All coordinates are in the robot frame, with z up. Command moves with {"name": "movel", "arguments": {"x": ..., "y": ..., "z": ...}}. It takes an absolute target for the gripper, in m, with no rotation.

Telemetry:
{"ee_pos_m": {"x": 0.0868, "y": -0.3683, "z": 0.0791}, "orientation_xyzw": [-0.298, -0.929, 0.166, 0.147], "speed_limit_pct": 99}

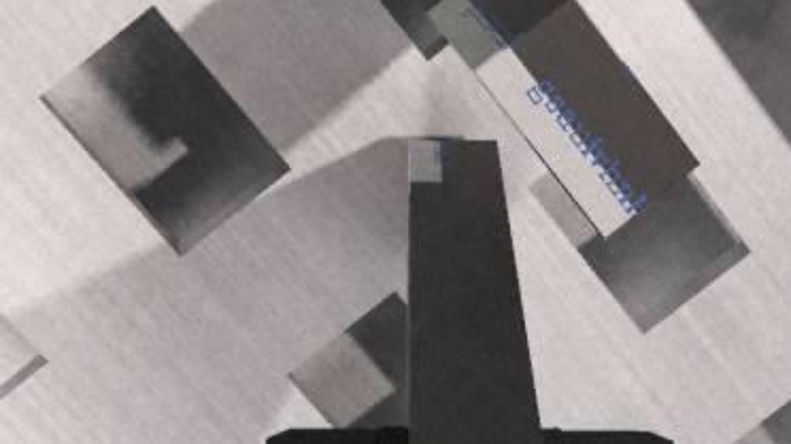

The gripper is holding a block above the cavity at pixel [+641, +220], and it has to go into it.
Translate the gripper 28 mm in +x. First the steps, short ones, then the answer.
Now at {"x": 0.0868, "y": -0.3683, "z": 0.0791}
Move by {"x": 0.0280, "y": 0.0000, "z": 0.0000}
x: 0.0868 + 0.0280 = 0.1148
y: -0.3683 + 0.0000 = -0.3683
z: 0.0791 + 0.0000 = 0.0791
Answer: {"name": "movel", "arguments": {"x": 0.1148, "y": -0.3683, "z": 0.0791}}
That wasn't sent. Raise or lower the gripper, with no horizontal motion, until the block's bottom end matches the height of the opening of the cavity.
{"name": "movel", "arguments": {"x": 0.0868, "y": -0.3683, "z": 0.0734}}
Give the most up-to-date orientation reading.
[-0.298, -0.929, 0.166, 0.147]
